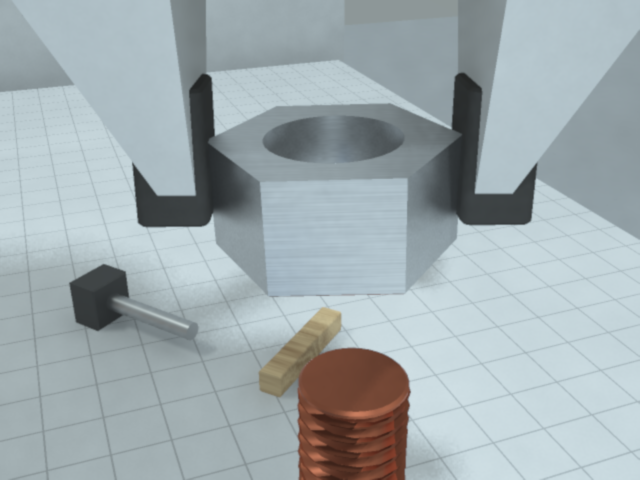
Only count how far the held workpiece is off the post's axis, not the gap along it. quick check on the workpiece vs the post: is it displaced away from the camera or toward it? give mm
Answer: toward the camera, 2.6 mm

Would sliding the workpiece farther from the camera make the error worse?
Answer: No

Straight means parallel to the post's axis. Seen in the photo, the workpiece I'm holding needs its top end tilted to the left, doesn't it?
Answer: No

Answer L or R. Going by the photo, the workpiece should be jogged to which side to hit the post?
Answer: R
